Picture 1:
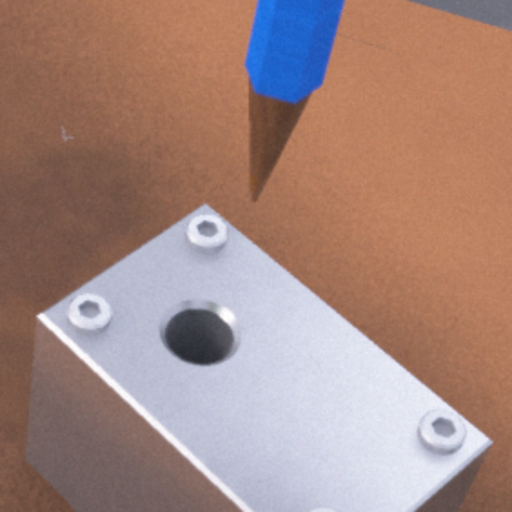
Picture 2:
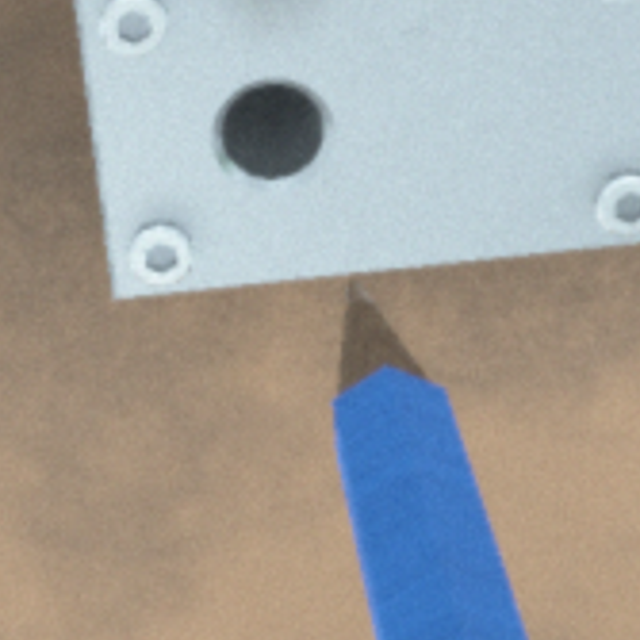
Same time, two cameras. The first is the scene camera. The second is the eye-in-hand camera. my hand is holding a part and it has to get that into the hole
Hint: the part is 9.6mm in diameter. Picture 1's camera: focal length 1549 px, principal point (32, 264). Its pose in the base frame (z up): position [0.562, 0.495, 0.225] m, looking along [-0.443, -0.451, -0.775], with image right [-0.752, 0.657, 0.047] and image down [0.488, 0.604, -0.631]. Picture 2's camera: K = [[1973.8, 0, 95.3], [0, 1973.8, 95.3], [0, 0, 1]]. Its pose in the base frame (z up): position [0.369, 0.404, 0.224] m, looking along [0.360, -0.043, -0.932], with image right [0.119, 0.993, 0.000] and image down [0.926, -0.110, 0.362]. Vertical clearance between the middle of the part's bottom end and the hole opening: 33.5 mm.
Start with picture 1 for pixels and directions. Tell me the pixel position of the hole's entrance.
(200, 332)
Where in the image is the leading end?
(253, 199)
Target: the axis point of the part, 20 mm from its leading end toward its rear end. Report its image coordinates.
(279, 89)
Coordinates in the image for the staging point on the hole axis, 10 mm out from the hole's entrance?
(209, 290)
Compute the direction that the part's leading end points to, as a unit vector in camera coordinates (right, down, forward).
[-0.05, 0.63, 0.77]
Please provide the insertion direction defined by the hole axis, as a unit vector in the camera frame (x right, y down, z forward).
[-0.05, 0.63, 0.77]
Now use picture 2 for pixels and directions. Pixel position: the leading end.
(353, 285)
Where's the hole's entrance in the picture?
(273, 136)
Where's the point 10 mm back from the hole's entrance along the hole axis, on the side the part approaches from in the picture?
(282, 176)
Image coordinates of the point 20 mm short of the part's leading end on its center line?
(386, 405)
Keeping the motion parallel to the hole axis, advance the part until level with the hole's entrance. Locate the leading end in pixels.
(312, 133)
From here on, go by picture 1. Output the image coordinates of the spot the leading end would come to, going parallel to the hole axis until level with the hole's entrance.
(217, 349)
